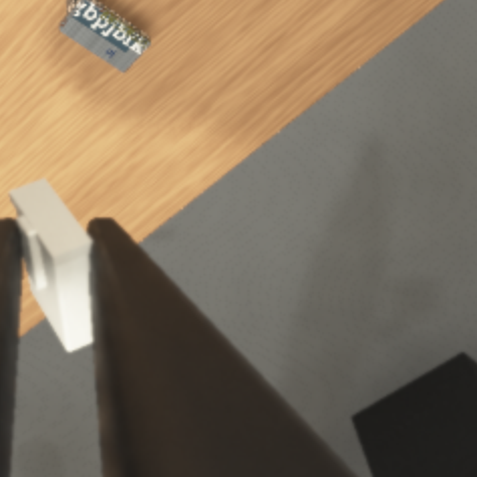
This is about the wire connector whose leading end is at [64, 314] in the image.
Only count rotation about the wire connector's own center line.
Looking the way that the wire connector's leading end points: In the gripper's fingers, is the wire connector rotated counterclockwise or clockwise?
Counterclockwise
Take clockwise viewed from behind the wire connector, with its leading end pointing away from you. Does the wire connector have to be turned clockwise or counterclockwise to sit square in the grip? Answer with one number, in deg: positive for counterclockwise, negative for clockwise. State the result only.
-24
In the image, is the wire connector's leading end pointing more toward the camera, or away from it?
Away
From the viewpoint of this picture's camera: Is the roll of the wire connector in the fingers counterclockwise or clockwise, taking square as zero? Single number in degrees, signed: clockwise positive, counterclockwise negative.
-24
